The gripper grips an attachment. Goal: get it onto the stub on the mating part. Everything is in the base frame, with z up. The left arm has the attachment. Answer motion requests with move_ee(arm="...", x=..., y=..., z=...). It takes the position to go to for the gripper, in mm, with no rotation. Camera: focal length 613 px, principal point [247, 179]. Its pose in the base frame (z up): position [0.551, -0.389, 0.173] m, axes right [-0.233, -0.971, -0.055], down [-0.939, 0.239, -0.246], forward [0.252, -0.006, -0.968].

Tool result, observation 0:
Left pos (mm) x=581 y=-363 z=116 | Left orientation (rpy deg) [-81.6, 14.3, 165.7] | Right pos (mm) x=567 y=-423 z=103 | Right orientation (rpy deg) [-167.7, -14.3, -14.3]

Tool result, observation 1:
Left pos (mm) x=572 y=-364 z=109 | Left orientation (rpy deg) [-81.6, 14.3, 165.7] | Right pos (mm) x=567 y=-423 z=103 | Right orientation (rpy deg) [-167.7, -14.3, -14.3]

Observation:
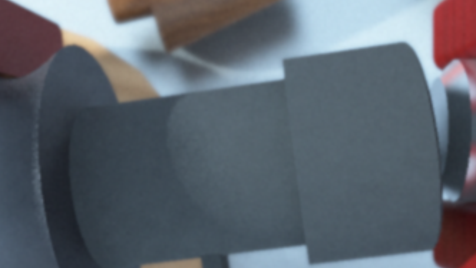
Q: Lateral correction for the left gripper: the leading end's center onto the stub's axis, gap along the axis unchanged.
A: move_ee(arm="left", x=574, y=-365, z=108)
